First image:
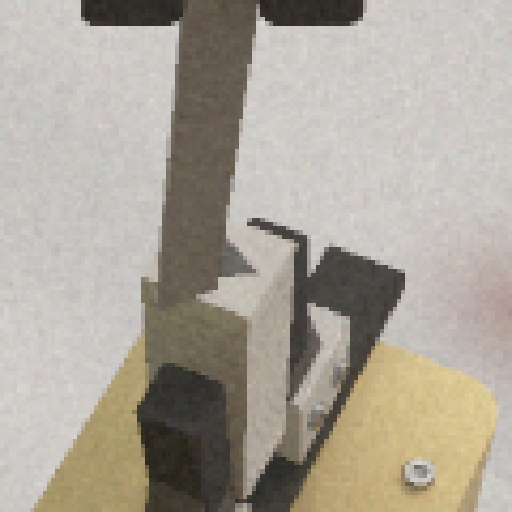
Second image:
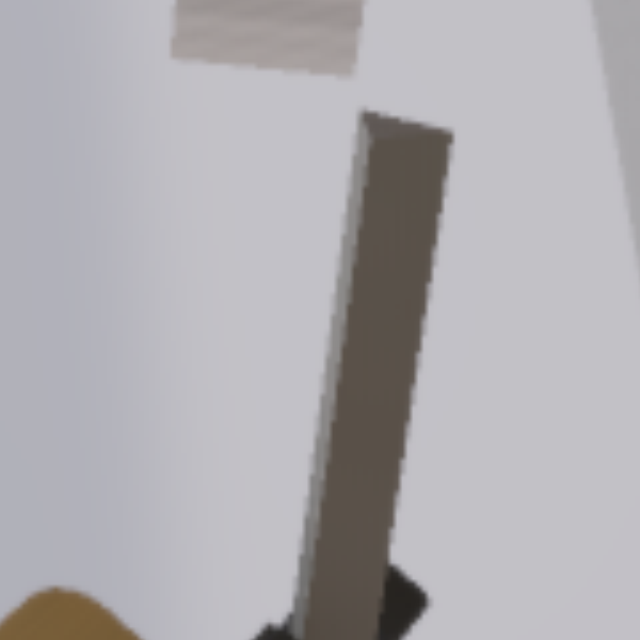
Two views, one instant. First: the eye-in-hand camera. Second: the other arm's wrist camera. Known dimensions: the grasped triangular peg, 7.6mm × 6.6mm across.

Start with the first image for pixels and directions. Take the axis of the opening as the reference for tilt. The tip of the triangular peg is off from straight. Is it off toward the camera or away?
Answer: away
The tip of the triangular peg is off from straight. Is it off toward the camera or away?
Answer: away
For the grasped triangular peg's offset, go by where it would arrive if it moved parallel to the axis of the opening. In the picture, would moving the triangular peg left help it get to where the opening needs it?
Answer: No
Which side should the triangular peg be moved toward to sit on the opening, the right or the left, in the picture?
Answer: right
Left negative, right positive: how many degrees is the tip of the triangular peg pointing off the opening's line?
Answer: -5.3°
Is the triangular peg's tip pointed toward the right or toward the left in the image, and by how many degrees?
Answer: Toward the left, 5.3°
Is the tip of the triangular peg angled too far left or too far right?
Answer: Too far left
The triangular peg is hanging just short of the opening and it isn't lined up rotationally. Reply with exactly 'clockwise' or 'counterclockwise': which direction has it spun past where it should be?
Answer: counterclockwise
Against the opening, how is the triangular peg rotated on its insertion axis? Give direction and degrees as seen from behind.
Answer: Anticlockwise 26.3°
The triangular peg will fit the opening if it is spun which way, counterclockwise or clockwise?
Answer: clockwise
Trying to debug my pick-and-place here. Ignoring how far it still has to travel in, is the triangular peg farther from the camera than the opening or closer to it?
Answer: Closer
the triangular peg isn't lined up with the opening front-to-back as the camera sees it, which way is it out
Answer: forward, toward the camera
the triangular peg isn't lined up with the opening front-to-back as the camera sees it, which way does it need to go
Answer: back, away from the camera
